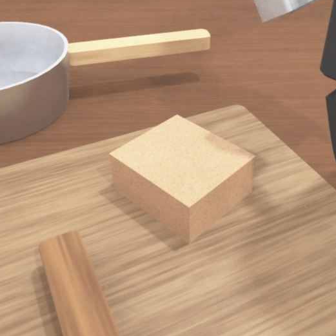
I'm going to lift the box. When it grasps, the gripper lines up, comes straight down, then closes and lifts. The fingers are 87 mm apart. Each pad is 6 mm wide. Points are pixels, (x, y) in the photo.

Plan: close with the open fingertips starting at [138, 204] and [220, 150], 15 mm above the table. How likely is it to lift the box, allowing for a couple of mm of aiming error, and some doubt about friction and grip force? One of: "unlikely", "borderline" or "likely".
likely
